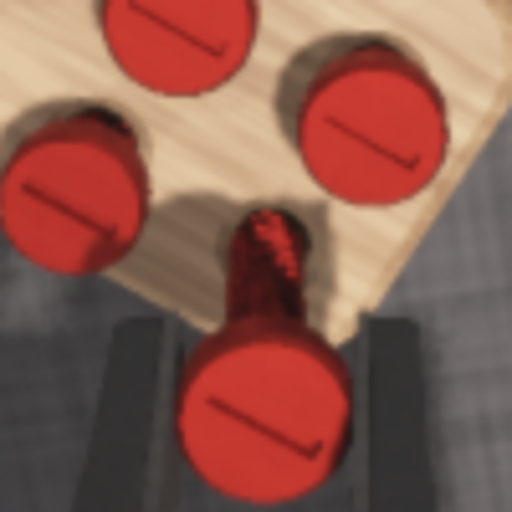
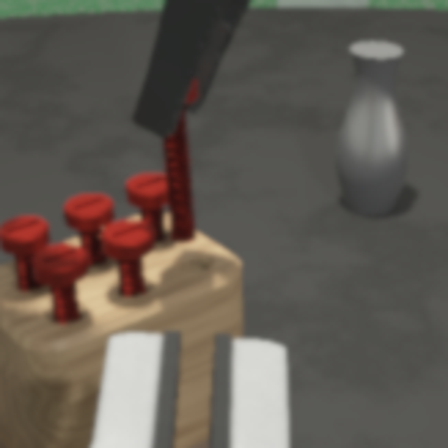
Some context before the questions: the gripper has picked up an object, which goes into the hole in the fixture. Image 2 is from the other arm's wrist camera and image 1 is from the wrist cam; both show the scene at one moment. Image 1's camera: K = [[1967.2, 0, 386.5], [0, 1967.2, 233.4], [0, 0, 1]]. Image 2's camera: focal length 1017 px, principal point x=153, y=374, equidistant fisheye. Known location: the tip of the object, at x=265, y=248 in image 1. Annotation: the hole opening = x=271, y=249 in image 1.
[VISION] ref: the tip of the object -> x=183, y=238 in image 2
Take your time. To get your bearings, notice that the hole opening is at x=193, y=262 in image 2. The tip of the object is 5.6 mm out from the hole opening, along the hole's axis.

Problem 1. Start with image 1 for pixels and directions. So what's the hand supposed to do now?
Swing the object's back end 3° left and 4° away from the camera, pivoting on its tip. Shift the object 2.2 mm away from the camera. Then guide it straight in.
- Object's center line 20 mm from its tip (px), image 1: x=265, y=332
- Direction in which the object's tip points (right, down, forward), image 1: [-0.06, -0.29, 0.96]
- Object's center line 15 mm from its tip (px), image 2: x=178, y=176
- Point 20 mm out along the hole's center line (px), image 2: x=190, y=182
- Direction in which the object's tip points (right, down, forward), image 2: [0.09, 0.84, 0.53]
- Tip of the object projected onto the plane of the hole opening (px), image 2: x=184, y=260
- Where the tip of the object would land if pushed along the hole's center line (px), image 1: x=269, y=224

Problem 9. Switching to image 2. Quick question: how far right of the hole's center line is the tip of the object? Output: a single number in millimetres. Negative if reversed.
-2.1
